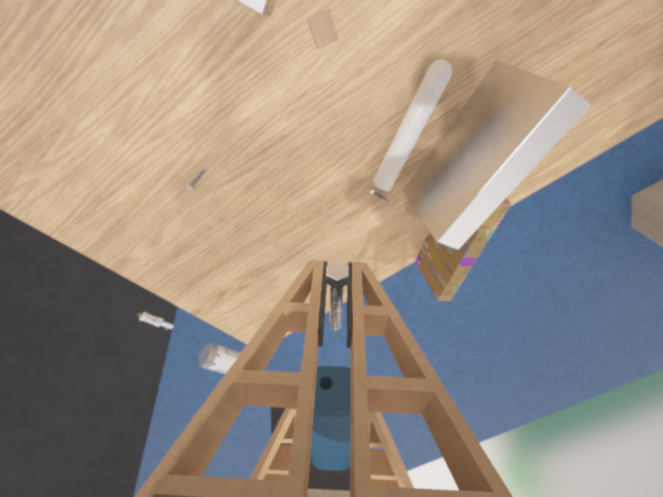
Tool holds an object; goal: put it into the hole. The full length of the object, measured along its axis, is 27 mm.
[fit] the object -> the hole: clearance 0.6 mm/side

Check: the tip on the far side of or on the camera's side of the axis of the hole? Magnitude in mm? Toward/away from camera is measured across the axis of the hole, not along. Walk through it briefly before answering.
Tip at x=335, y=325, hole at x=326, y=382
Gap along the axis ≈ 27.4 mm
Pushed straight in, it lands at x=334, y=367
Its miss has a component of 15.3 px away from the camera
Scale that way ≈ 2.46 px/mm
Offset = 15.3 / 2.46 = 6.2 mm
Answer: 6.2 mm to the far side
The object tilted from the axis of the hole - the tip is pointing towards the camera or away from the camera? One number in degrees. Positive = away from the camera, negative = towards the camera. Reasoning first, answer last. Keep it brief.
If it were straight, the object would be seen about 36° from end-on
It's seen about 34° from end-on
Its tail end leans 36 - 34 = 2° towards the camera, so its tip points away from the camera
Answer: 2
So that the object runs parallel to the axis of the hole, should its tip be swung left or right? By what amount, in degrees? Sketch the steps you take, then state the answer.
Tip at x=335, y=325
20 mm back along its center line: x=336, y=286
If it were straight, that would be at x=336, y=285
The difference has a component of 0.7 px right
At about 3.38 px/mm, that's 0.7 / 3.38 = 0.2 mm
Its tail end leans asin(0.2 / 20) = 1° that way, so its tip points left
Answer: 1° right
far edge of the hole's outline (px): x=326, y=376
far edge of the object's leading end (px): x=335, y=320
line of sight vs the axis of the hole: 27°
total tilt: 2°
